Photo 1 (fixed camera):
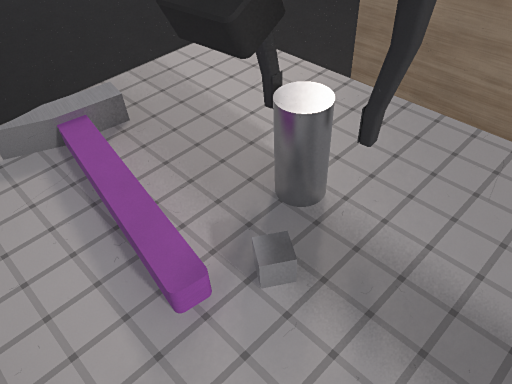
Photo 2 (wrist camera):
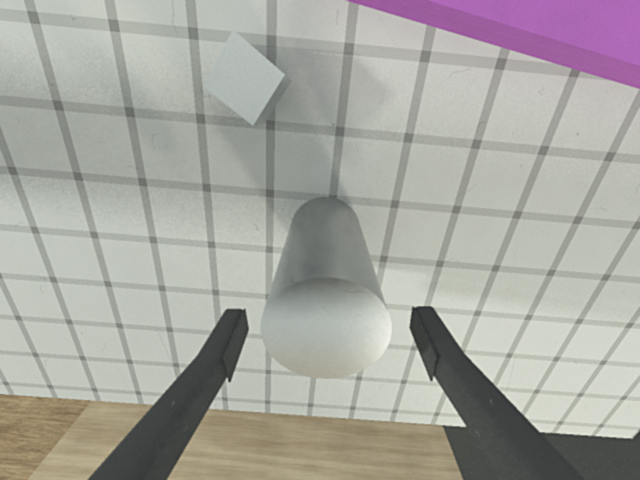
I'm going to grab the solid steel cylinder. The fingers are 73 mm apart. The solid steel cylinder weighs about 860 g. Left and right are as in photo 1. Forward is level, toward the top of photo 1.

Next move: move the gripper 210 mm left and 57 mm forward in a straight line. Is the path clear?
No
